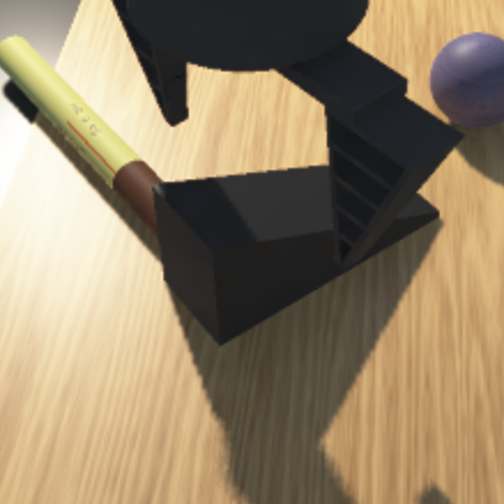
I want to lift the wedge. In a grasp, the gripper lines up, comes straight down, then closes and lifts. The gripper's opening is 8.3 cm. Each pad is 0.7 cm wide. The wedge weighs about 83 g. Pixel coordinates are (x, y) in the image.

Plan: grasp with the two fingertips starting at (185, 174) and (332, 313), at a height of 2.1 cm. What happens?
It's held firmly, and lifts cleanly.
